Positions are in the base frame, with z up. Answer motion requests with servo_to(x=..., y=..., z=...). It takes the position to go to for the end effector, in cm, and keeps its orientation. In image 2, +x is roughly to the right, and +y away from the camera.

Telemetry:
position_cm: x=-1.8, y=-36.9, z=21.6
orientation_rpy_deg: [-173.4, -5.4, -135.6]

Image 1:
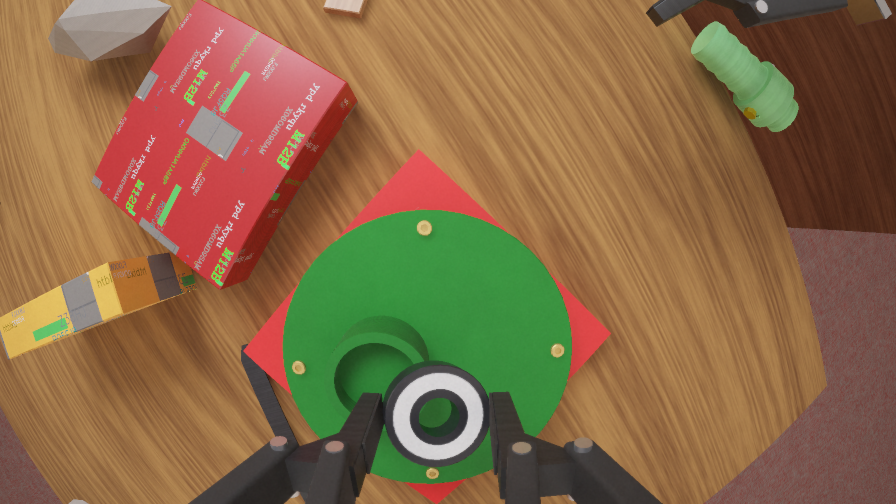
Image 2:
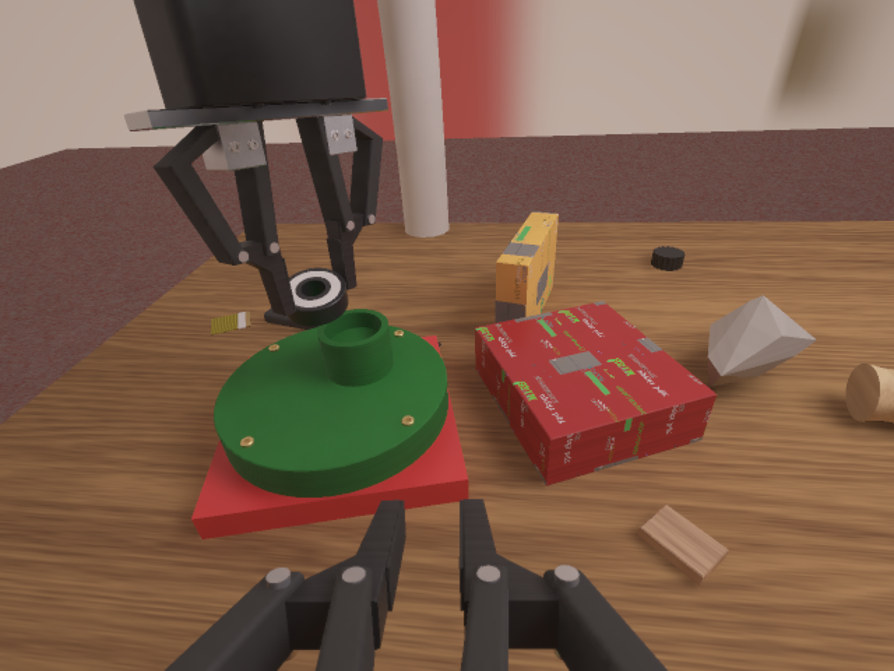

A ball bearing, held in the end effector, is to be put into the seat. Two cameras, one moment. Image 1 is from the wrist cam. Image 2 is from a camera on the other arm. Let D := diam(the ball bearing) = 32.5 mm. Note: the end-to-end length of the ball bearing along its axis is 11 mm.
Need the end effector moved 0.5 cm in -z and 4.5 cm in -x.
servo_to(x=-6.3, y=-36.9, z=21.1)
